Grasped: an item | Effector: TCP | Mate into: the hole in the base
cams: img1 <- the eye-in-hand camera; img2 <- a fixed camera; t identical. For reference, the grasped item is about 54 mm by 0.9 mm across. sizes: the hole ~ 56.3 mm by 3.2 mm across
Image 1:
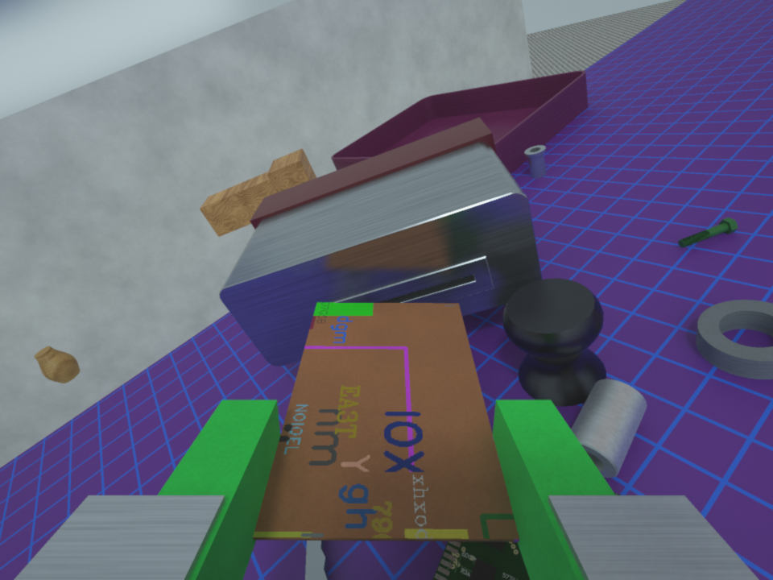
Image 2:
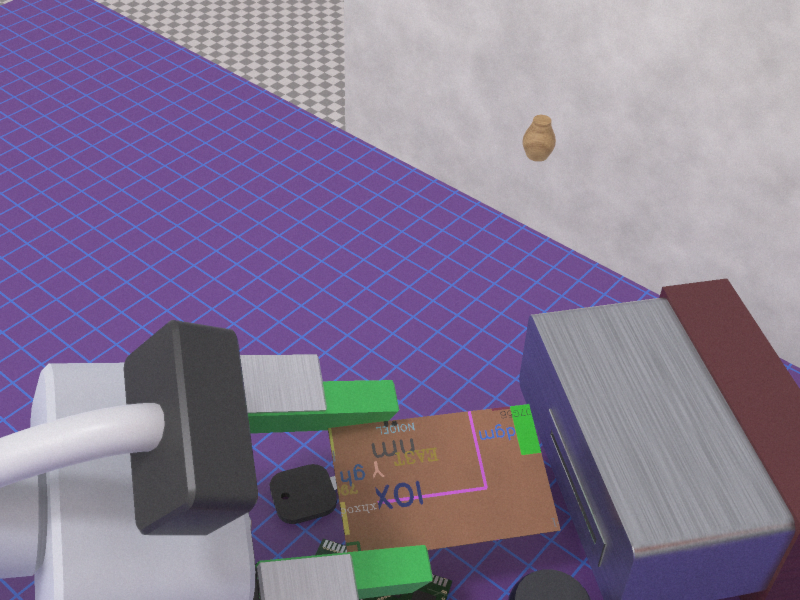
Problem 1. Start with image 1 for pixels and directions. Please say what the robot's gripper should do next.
Swing the item's tail end 3° away from the camera, pivoting on its tip. Turn it 20° counterclockwise, as seen from its tail end. Move the item 7.8 mm right and 5.8 mm away from the camera. Then slide it straight in.
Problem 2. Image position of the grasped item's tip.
(387, 303)
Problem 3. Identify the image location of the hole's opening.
(407, 297)
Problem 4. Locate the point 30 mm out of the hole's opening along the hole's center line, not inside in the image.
(410, 348)
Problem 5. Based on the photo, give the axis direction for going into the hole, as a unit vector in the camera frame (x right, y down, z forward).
[0.00, -0.58, 0.82]
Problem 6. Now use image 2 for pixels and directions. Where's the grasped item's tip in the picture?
(544, 465)
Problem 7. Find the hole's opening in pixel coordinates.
(572, 484)
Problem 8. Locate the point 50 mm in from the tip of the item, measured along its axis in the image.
(426, 481)
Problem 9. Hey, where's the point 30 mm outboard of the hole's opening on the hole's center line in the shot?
(502, 495)
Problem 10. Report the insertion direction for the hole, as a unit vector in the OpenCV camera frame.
[0.98, -0.12, 0.17]
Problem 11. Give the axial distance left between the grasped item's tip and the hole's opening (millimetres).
11.2 mm
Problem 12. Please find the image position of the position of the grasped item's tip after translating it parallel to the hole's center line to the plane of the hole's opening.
(570, 461)
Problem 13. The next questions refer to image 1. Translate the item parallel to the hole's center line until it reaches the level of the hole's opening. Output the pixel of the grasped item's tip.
(387, 286)
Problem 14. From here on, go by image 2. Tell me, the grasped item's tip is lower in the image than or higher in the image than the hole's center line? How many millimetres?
higher, 9.2 mm
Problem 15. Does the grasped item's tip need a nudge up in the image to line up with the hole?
no
